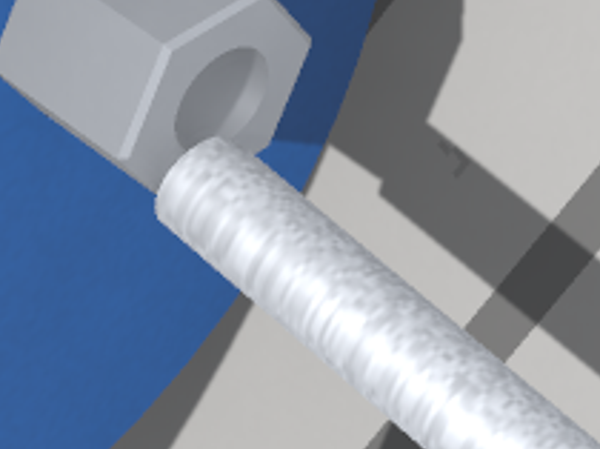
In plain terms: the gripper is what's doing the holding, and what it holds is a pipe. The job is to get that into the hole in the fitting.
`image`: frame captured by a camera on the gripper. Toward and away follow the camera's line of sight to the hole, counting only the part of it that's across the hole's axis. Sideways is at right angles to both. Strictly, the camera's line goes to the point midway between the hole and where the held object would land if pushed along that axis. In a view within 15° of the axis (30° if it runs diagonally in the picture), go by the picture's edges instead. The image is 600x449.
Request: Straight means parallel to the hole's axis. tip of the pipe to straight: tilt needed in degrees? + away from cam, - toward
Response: +2°

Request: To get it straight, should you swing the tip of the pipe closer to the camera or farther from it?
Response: farther

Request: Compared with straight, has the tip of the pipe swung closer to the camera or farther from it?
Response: closer

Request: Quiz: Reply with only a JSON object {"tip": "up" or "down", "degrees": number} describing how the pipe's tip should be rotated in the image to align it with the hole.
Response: {"tip": "down", "degrees": 4}

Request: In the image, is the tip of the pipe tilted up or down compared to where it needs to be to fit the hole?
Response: up

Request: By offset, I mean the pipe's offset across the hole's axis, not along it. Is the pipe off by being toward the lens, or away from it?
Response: Away from the lens, 2.5 mm.

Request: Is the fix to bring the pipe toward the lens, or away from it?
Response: Toward the lens, 2.5 mm.

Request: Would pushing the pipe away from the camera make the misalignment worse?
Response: Yes

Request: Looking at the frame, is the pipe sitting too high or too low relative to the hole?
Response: Too low
